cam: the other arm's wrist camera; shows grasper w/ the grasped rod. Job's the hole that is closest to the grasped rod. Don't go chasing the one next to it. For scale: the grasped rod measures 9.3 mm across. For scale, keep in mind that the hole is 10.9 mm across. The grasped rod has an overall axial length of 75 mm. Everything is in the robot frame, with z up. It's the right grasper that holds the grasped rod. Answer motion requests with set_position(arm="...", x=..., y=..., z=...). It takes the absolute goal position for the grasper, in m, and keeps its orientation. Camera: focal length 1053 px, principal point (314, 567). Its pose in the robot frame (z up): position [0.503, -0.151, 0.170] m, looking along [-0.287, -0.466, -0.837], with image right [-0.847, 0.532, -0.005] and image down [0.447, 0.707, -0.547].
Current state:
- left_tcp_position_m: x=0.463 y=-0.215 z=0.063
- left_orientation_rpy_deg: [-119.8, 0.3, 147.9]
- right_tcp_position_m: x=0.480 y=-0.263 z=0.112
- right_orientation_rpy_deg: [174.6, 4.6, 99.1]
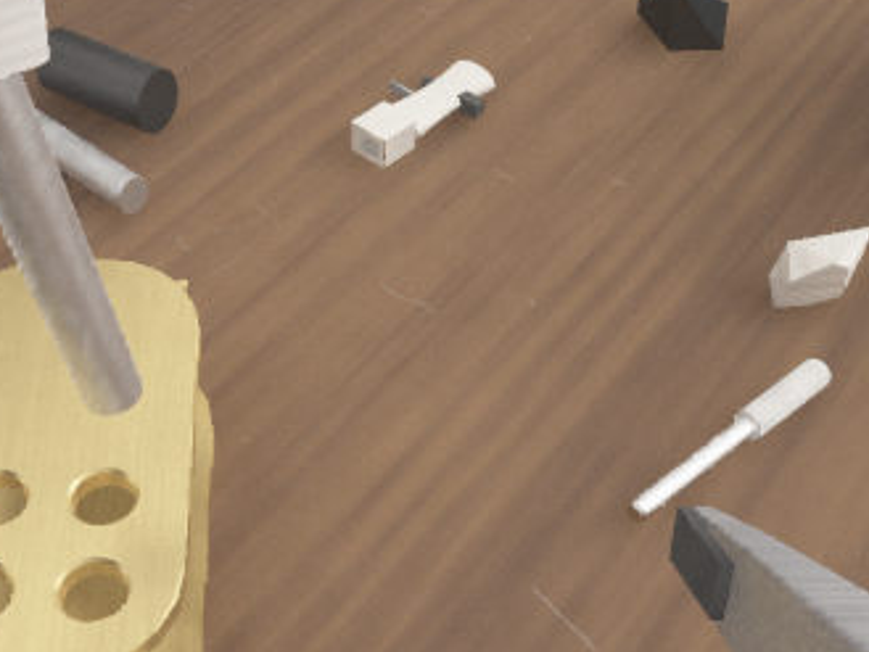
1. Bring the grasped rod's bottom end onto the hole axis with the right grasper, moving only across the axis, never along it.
set_position(arm="right", x=0.486, y=-0.264, z=0.112)
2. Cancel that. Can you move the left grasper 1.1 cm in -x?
set_position(arm="left", x=0.452, y=-0.215, z=0.063)
